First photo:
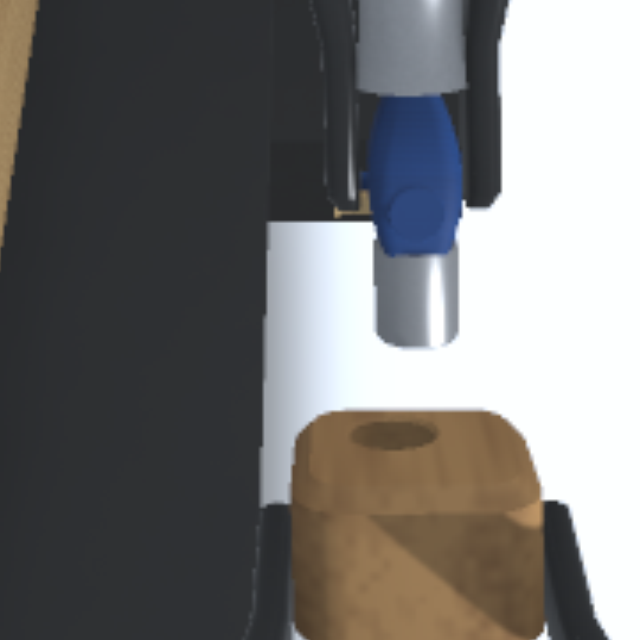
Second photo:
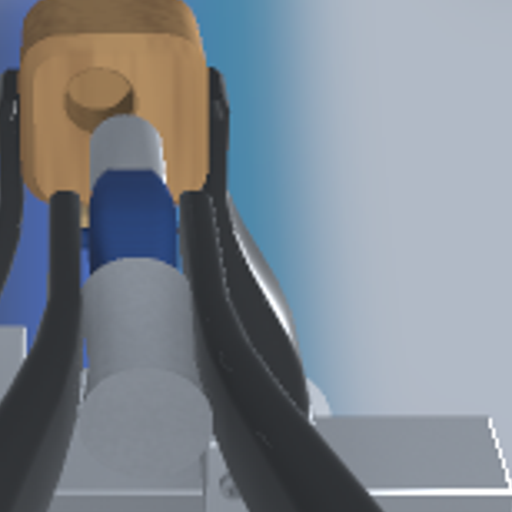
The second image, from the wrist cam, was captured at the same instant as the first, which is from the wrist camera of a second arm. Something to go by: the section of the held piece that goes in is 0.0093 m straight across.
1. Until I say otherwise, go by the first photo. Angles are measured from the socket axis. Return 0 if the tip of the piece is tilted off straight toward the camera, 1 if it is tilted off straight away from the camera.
1
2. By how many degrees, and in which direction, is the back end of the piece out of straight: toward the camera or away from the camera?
6°, toward the camera
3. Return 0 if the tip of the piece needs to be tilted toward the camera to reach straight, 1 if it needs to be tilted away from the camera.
0
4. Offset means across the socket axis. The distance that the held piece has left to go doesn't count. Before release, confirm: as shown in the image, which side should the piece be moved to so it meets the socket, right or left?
Left
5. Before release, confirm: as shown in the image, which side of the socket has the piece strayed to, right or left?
Right
